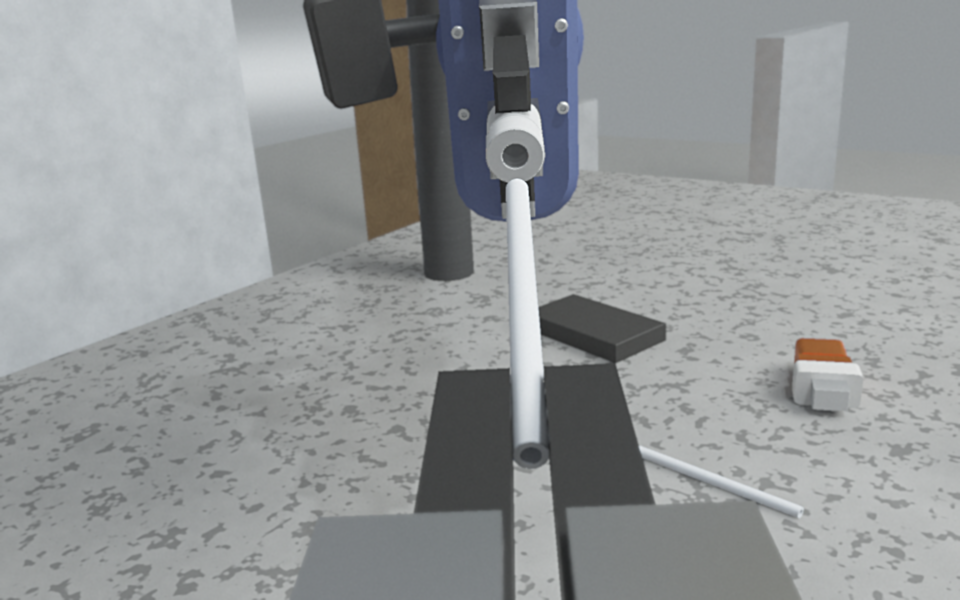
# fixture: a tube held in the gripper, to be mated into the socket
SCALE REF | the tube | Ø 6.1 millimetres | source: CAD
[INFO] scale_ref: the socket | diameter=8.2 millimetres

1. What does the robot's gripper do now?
It's lined up and straight, so slide it straight in.

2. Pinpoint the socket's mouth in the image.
(515, 156)

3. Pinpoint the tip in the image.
(516, 189)

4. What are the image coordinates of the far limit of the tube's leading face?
(517, 199)

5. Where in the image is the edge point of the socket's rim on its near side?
(514, 143)

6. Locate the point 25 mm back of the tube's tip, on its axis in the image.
(518, 226)

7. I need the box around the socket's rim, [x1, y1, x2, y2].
[502, 143, 528, 168]

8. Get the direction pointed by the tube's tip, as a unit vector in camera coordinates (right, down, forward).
[0.02, -0.50, 0.87]

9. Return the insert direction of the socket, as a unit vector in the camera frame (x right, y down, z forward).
[0.02, -0.50, 0.86]

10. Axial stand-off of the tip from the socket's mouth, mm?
25.5 mm

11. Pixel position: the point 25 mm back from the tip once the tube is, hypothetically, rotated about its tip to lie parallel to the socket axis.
(518, 226)

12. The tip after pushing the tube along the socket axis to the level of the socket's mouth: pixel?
(515, 157)
